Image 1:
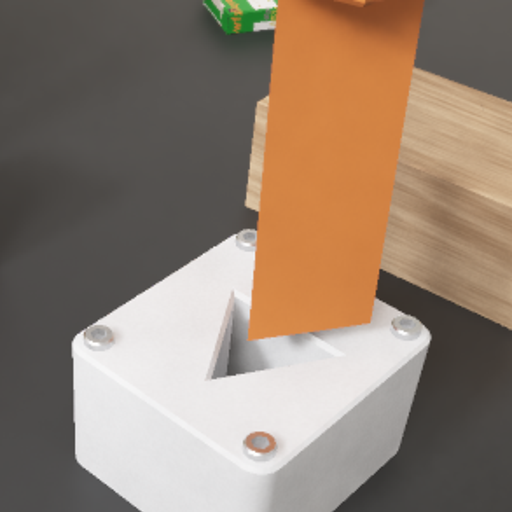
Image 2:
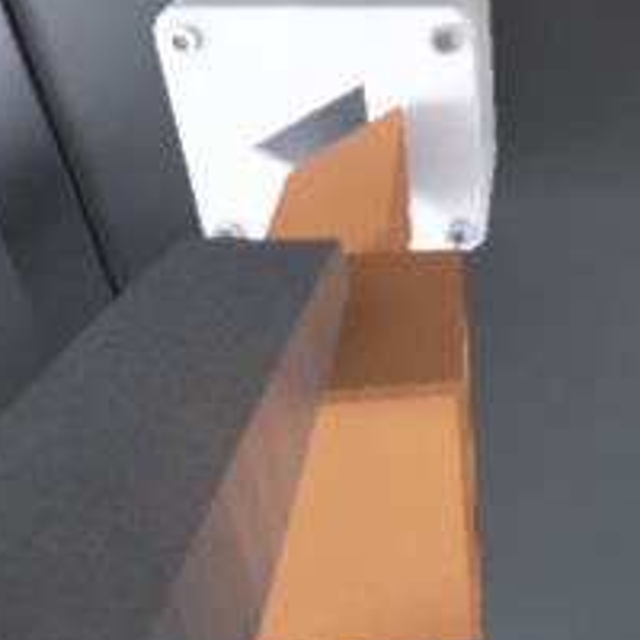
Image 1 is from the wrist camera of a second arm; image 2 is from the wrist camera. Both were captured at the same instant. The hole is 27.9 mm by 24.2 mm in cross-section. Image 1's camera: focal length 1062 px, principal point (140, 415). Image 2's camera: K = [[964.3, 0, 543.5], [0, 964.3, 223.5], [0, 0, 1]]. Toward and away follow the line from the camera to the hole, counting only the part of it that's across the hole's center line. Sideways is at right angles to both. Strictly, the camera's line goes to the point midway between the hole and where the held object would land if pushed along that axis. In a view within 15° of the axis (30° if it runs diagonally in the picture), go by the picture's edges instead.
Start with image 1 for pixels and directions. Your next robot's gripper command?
Swing the grasped triangular peg's tail end 2 degrees to the right and 9 degrees nearer to the camera, pivoting on its leading end. Move the grasped triangular peg 6.1 mm to the left and 5.1 mm nearer to the camera. Then guide it straight in.
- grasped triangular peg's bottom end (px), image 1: (294, 313)
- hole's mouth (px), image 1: (261, 339)
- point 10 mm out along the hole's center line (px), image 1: (266, 303)
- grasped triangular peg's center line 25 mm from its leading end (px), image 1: (307, 203)
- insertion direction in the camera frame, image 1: [-0.03, 0.70, 0.71]
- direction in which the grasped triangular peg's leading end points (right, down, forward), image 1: [-0.02, 0.81, 0.59]
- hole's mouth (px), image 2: (332, 148)
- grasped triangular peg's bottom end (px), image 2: (367, 169)
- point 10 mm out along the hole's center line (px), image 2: (321, 173)
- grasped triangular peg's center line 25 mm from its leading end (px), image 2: (357, 225)
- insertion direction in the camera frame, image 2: [0.02, -0.55, 0.83]
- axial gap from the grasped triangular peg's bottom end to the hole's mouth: 4.3 mm
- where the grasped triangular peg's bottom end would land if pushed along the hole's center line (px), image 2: (371, 158)
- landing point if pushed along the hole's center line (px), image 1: (292, 328)
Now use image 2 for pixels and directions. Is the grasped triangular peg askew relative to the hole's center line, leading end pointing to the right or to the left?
left
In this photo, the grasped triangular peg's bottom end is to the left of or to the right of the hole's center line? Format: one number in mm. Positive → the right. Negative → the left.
7.9
